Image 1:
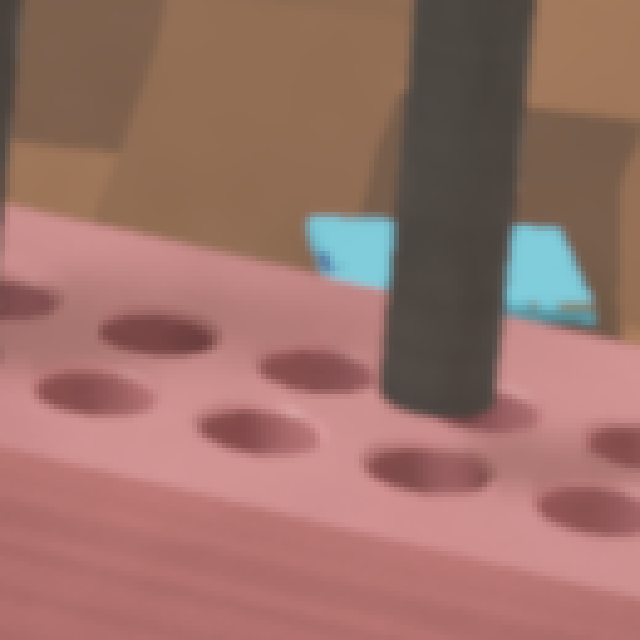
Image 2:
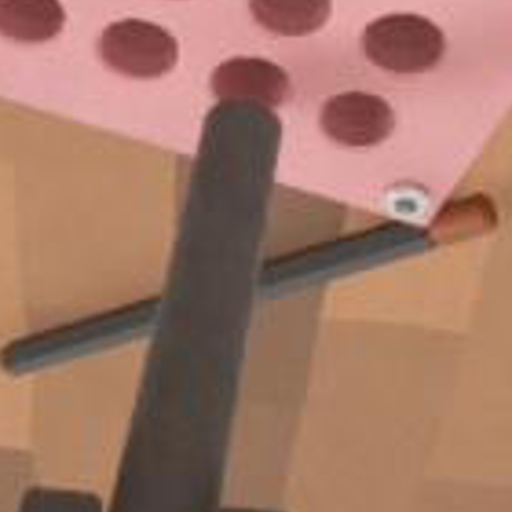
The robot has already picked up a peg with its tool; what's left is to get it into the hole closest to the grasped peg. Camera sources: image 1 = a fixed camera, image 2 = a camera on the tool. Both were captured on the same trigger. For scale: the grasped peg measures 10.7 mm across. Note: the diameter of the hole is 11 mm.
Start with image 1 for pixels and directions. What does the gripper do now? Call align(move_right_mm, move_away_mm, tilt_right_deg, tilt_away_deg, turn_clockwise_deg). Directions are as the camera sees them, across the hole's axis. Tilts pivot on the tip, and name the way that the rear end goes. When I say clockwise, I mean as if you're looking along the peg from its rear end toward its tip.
align(0.0, 0.0, 1, 1, 0)
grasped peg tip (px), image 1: x=437, y=394
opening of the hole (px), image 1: x=428, y=466
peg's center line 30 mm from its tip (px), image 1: x=467, y=78
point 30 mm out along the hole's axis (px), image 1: x=466, y=153
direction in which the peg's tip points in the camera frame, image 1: [-0.08, 0.93, 0.36]
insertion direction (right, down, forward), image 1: [-0.10, 0.93, 0.35]
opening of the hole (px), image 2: x=249, y=88
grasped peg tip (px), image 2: x=243, y=126
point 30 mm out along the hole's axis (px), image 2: x=217, y=272
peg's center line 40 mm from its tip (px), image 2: x=184, y=411
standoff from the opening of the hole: 7.1 mm
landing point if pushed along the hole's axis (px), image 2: x=250, y=88
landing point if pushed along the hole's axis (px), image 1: x=428, y=466
